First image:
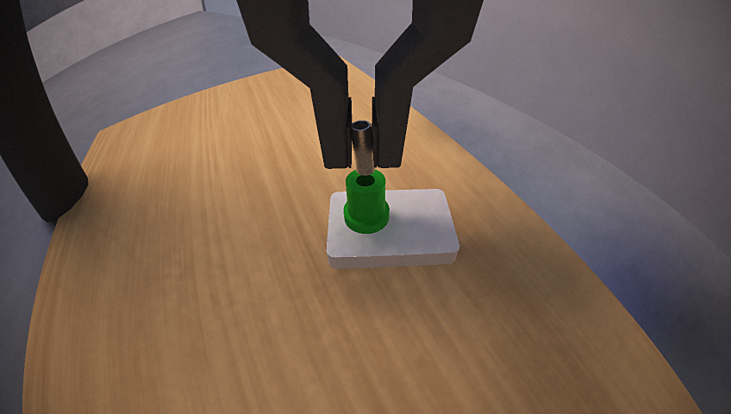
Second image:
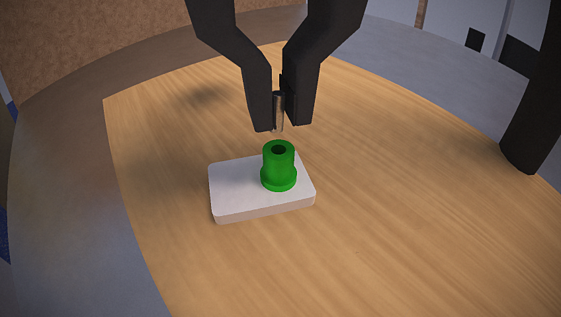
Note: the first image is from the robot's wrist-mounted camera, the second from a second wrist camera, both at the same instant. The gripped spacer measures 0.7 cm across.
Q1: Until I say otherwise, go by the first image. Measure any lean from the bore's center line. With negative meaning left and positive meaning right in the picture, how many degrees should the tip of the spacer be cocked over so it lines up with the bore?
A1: -3.7°

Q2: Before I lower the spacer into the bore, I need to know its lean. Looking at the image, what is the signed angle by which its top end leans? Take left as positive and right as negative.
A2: 3.7°

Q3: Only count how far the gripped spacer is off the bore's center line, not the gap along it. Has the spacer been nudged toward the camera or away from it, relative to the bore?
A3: Toward it

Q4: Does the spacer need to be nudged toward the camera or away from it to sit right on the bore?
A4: Away from it
